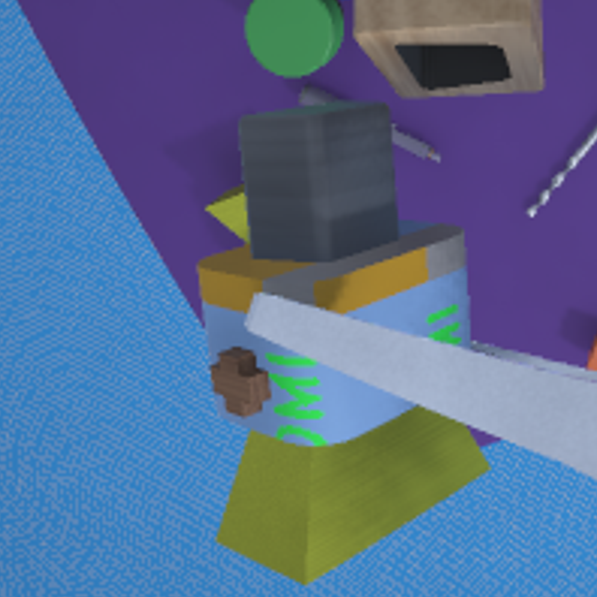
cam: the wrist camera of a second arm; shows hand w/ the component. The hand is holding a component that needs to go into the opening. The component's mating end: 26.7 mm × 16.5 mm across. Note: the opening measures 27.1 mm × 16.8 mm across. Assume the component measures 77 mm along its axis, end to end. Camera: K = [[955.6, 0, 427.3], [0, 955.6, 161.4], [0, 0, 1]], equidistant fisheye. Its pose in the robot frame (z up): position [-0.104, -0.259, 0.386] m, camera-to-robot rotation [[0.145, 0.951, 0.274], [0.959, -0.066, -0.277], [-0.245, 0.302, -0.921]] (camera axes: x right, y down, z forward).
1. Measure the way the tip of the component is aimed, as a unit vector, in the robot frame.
[-0.99, 0.04, -0.15]
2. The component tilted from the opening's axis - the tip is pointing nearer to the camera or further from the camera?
Nearer
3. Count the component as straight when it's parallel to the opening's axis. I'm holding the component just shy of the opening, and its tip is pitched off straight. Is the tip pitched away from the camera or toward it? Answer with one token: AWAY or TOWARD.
TOWARD
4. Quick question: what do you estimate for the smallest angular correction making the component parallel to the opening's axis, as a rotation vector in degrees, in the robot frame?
[-1, -20, 2]
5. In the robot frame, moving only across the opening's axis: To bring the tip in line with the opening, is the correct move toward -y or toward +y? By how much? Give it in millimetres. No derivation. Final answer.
25 mm +y
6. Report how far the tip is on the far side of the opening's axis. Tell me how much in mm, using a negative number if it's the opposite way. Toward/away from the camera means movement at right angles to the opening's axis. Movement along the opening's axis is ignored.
+9
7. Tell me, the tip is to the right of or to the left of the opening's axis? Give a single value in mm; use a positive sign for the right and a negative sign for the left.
-23
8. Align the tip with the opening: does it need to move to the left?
No
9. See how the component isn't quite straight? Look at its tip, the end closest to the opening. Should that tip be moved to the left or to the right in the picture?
Right
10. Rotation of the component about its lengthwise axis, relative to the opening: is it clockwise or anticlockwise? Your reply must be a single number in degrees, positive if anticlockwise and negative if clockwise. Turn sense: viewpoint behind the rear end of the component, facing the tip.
+30
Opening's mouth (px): (457, 66)
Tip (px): (321, 108)
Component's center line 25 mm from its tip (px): (333, 248)
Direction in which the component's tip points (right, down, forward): [-0.07, -0.99, -0.14]
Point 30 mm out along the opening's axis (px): (461, 245)
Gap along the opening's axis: 5 mm
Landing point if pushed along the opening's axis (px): (322, 80)
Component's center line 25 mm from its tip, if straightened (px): (320, 251)
